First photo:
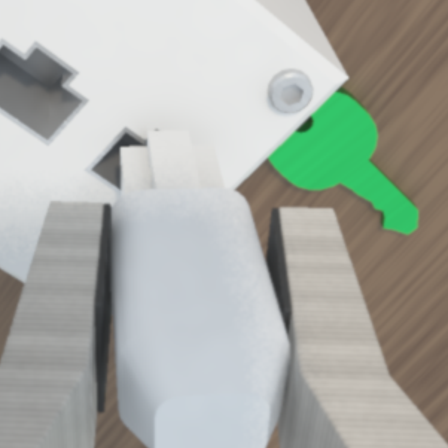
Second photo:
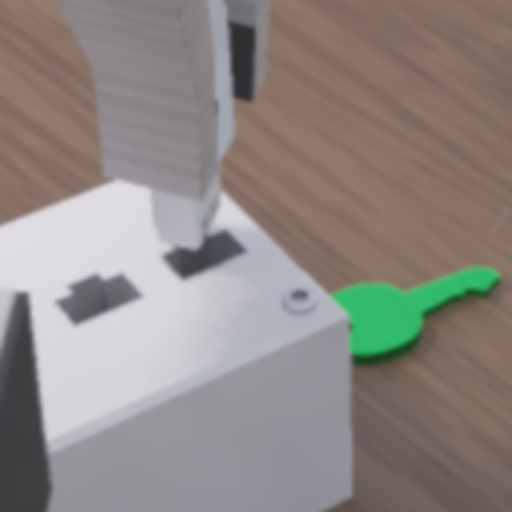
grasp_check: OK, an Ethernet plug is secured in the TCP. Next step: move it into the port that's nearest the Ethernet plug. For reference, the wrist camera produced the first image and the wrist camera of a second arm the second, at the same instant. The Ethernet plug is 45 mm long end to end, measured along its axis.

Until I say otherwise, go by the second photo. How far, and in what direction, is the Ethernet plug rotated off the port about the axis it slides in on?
40 degrees counterclockwise

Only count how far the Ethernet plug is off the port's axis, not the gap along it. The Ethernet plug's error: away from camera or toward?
Away from the camera.

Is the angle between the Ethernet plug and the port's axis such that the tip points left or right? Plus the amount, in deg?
0°

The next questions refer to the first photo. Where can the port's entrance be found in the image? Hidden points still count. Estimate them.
[144, 176]

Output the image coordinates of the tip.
[166, 167]

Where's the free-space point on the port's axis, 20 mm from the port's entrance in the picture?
[155, 267]

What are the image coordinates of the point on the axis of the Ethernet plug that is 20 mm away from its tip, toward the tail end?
[182, 261]

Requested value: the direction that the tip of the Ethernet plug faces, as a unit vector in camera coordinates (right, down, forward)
[-0.06, -0.51, 0.86]

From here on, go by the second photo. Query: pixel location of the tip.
[190, 225]

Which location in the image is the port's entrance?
[204, 254]

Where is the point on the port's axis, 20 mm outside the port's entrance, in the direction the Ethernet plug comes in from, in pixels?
[196, 154]

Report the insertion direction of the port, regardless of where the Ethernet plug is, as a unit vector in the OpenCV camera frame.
[0.02, 0.77, 0.63]

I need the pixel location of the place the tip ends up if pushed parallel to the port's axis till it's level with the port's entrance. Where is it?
[192, 240]

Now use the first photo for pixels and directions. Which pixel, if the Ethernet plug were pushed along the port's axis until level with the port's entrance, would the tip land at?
[164, 154]
